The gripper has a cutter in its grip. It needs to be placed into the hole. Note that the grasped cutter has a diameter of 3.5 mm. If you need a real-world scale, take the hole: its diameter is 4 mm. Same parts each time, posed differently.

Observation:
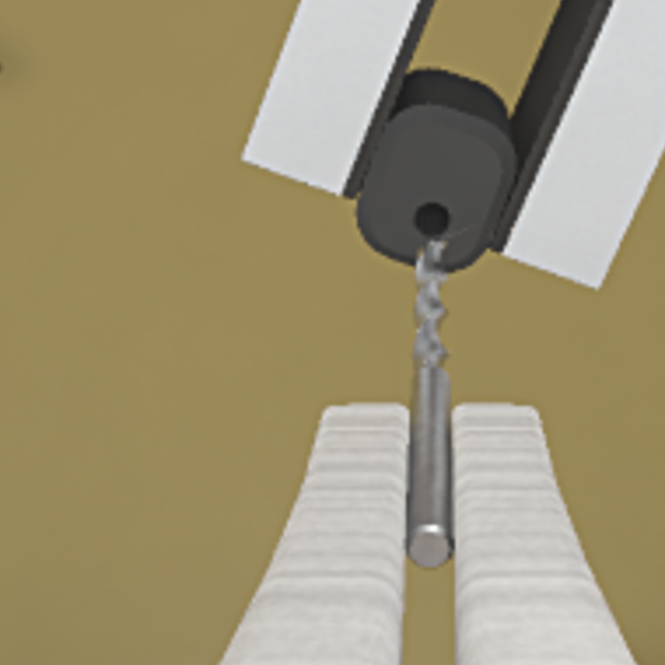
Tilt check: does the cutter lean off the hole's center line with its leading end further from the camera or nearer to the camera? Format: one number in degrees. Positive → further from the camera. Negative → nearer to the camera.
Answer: 0

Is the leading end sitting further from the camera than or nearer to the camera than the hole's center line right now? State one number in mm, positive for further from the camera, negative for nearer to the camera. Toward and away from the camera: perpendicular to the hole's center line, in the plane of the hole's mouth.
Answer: 0.0

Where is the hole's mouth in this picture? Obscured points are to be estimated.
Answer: (432, 221)

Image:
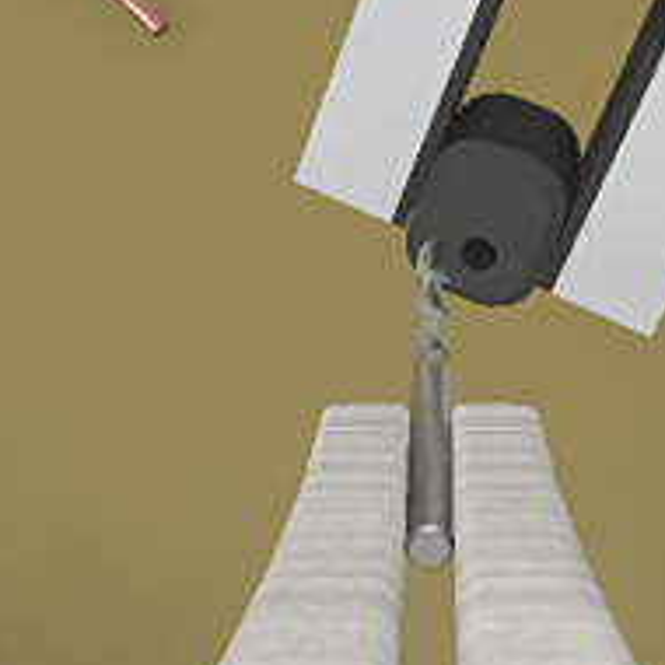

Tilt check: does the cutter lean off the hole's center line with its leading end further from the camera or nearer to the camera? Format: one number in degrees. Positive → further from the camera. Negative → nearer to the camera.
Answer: 7

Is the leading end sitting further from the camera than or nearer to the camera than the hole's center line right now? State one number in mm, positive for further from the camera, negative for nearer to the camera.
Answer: -1.6

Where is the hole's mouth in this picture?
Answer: (478, 256)

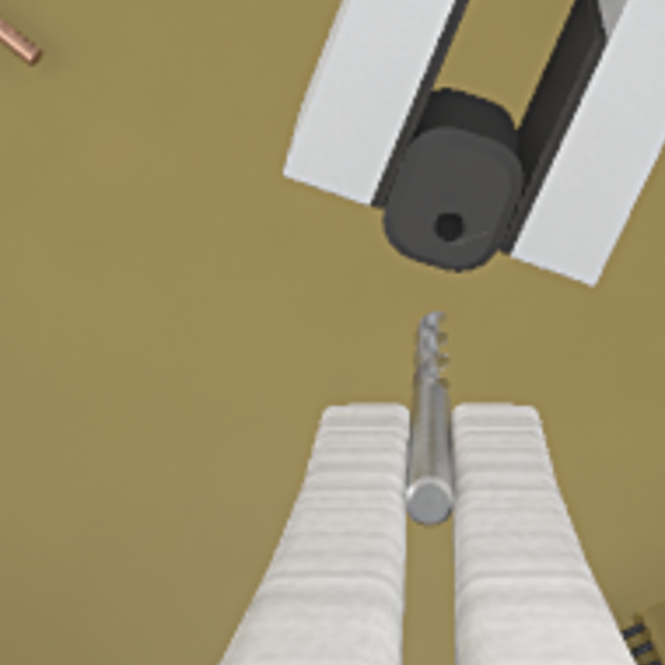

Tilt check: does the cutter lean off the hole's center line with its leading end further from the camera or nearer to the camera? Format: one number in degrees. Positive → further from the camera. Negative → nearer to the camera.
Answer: 15

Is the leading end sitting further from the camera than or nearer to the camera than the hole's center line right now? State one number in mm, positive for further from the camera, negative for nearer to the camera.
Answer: -3.1

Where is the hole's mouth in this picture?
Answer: (449, 228)

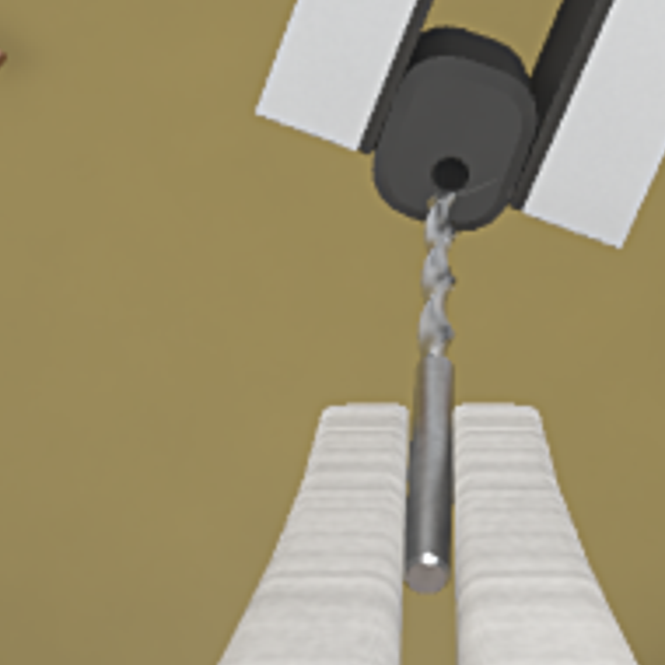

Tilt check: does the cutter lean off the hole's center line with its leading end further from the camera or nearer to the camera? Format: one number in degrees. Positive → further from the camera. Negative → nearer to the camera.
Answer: -10

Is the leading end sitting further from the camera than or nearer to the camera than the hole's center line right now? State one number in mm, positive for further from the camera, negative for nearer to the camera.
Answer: 0.6

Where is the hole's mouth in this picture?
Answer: (450, 176)

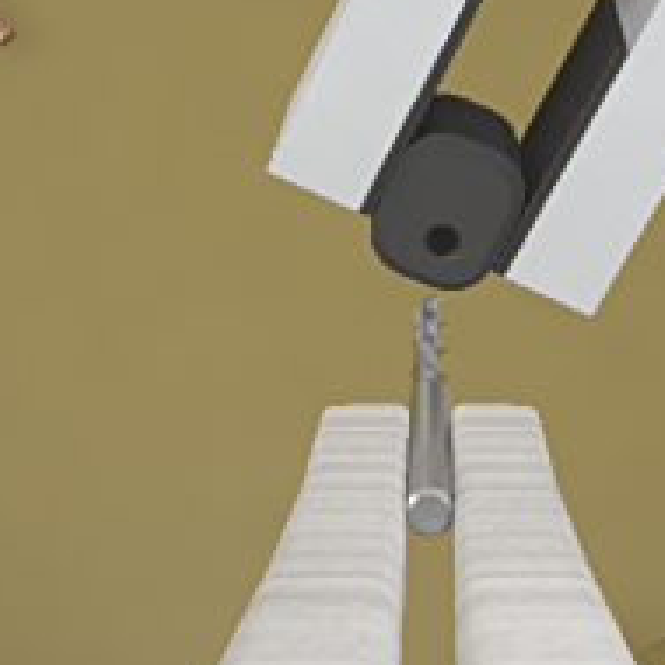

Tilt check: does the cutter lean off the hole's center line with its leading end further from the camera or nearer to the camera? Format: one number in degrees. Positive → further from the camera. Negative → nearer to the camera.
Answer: 11

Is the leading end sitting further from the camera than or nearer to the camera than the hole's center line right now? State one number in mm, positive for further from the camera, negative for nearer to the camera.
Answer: -0.4

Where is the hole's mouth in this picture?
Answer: (442, 242)

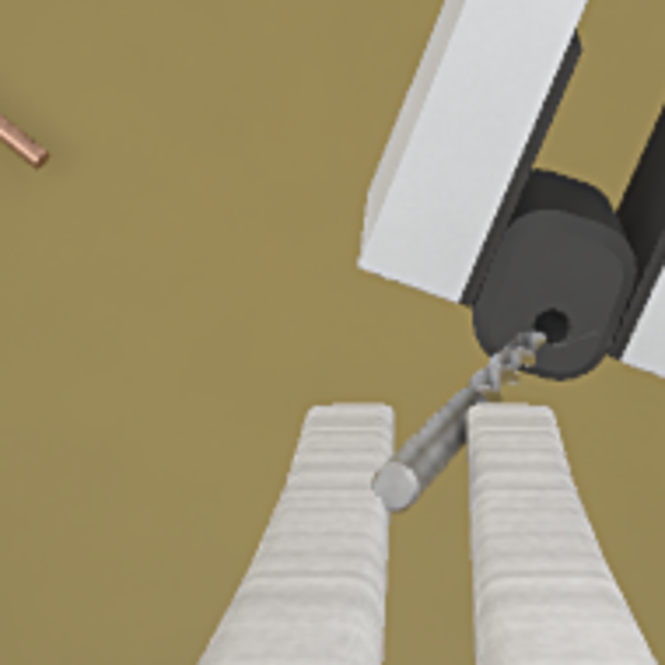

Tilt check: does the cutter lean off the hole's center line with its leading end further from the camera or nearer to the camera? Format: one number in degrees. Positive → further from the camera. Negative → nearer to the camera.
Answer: 16

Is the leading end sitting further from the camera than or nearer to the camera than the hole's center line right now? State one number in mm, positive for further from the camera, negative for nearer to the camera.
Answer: -1.4

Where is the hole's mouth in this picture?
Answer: (552, 328)

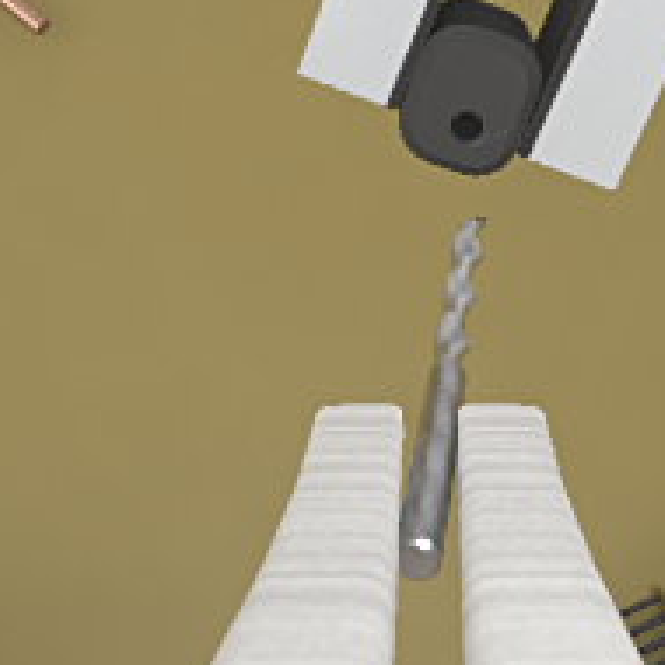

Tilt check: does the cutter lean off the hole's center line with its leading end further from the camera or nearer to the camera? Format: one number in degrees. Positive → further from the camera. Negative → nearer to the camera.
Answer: -4

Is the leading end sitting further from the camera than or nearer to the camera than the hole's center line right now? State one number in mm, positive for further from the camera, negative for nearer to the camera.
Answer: 1.2

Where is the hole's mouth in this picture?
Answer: (467, 127)

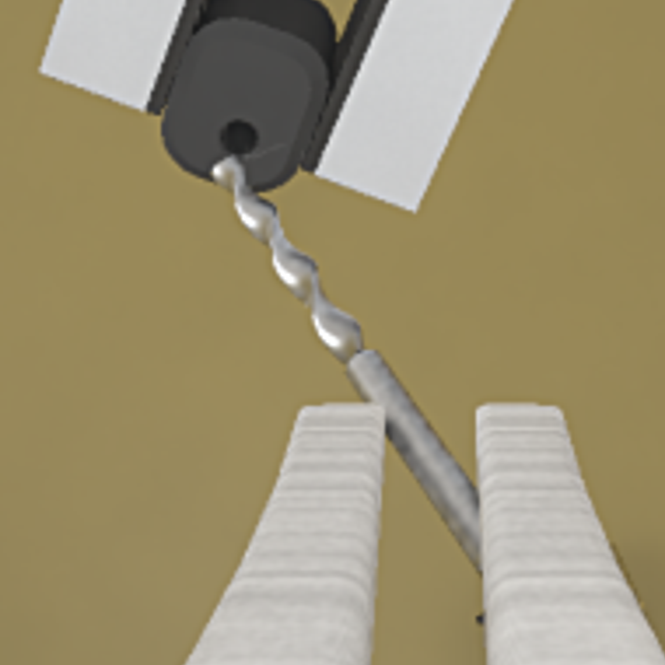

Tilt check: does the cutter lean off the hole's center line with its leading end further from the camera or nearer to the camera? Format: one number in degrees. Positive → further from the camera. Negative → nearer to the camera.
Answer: -4

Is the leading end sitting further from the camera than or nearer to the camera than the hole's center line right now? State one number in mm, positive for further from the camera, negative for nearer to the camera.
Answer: -1.2

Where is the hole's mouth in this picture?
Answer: (239, 139)
